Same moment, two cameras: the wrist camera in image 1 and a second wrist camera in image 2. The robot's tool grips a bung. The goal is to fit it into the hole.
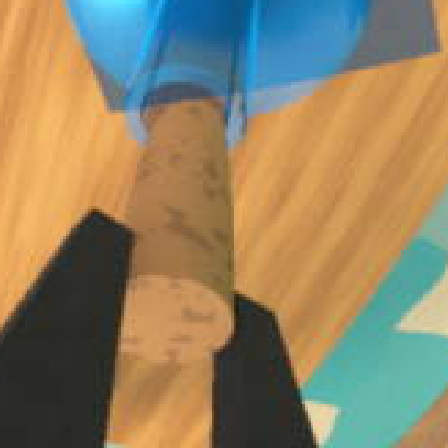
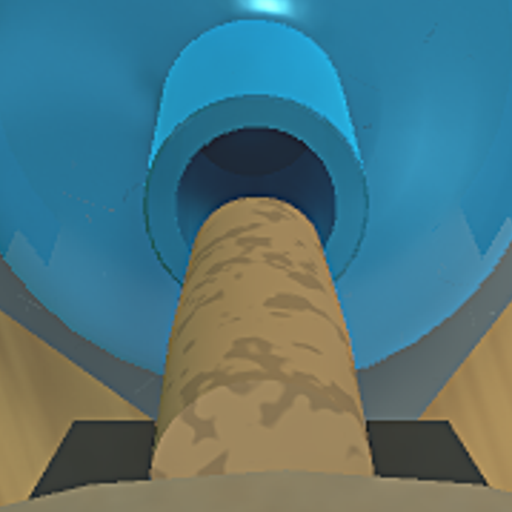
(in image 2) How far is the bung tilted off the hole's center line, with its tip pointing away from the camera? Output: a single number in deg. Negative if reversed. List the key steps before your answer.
If it were straight, the bung would be seen about 16° from end-on
It's seen about 22° from end-on
Its rear end leans 22 - 16 = 6° away from the camera, so its tip points toward the camera
Final answer: -6
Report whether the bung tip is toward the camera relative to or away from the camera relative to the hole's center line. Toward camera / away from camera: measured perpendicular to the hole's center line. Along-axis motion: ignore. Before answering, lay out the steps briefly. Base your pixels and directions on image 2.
Image 2: tip at (257, 259), hole at (256, 206)
Image 1: tip at (189, 131), hole at (183, 118)
Let g be the gap along the axis, d the offset away from image 2's camera, and s the offset to the right in image 2
s ≈ 0.0 mm
In image 2 it looks 4.7 mm out along the axis: 0.26 g + 0.97 d = 4.7
In image 1 it looks 1.9 mm out along the axis: 0.6 g - 0.72 d - 0.33 s = 1.9
Solving: g = 6.8 mm, d = 3.0 mm
Final answer: away
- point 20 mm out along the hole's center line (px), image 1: (165, 197)
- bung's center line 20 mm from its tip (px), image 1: (179, 210)
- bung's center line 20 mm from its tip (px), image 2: (259, 354)
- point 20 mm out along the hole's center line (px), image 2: (258, 269)
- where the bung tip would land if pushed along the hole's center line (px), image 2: (256, 238)
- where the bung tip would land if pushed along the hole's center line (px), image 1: (194, 107)
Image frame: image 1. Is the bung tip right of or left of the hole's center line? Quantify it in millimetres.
1.3 mm right
